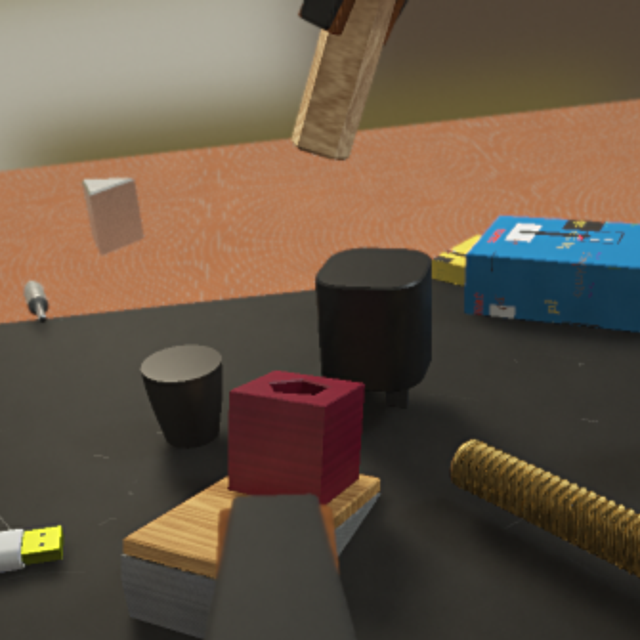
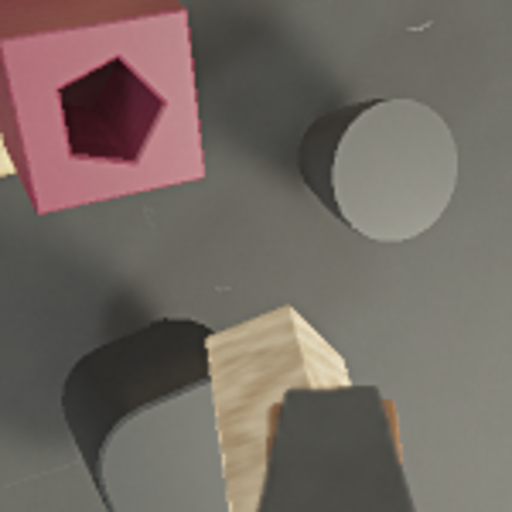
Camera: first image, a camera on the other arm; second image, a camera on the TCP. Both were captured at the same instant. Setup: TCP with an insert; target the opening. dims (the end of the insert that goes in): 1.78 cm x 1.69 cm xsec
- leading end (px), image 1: [318, 153]

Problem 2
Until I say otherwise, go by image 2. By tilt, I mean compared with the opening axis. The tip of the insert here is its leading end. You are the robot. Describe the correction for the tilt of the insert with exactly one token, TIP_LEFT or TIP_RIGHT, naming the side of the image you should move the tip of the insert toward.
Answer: TIP_LEFT

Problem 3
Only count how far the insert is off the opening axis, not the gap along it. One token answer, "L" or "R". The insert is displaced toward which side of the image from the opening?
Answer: R

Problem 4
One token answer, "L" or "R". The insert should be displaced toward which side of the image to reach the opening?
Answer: L
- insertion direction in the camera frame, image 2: [-0.40, -0.55, 0.73]
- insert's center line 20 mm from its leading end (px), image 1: [338, 81]
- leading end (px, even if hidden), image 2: [268, 361]
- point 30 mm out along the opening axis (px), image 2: [162, 180]
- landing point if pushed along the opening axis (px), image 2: [125, 167]
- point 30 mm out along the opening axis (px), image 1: [301, 288]

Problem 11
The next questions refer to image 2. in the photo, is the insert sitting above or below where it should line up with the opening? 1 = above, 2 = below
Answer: 2

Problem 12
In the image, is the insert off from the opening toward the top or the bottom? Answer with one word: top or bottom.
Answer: bottom
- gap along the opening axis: 67.8 mm
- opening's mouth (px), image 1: [298, 386]
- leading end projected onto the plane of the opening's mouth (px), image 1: [308, 379]
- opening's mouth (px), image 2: [110, 114]
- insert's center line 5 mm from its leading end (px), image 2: [273, 385]
